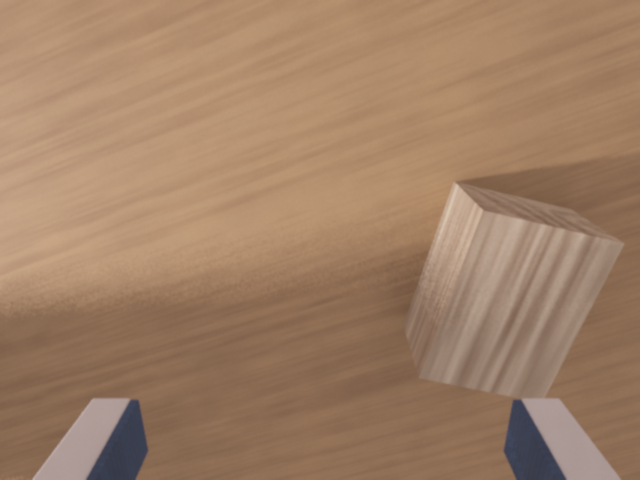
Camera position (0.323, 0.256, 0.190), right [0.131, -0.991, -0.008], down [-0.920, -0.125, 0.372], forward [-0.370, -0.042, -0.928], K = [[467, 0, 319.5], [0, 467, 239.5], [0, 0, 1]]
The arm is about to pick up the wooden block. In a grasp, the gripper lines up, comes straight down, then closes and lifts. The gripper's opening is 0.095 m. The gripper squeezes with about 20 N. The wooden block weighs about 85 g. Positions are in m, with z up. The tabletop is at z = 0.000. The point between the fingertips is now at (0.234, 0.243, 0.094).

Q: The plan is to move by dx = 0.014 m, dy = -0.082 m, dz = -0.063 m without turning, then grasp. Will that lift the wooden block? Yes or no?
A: Yes
